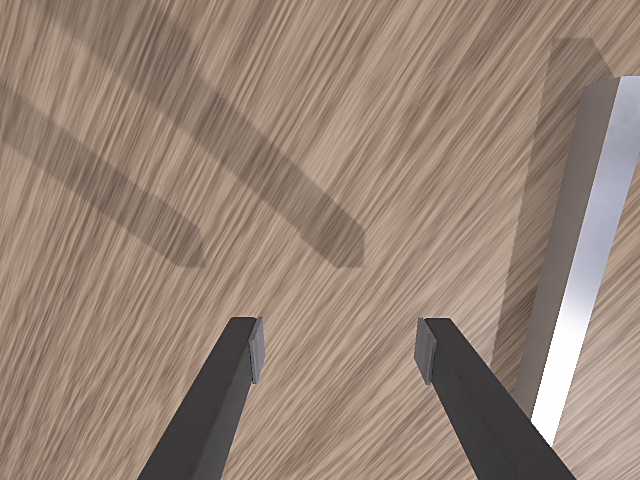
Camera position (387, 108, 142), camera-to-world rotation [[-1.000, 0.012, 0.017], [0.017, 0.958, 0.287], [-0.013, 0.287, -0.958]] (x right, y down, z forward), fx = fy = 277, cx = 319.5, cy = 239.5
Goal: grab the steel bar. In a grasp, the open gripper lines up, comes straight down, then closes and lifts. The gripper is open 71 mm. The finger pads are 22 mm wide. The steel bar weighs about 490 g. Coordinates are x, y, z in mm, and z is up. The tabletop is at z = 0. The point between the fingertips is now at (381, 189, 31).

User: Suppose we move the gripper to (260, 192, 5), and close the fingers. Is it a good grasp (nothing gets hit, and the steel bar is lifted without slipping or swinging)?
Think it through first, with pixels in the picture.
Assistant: Open fingertips: (489, 311) and (619, 311)
Their height above the table: 5 mm
Way in: clear.
The fingers overlap it by 12 mm from their tips.
Width at the pads: 16 mm
Once gripped, the pads press on it head-on.
Weight: about 490 g
Center of mass: (558, 318), 2 mm horizontally from the middle of where it's gripped
The pads can hold that.
Answer: Yes.
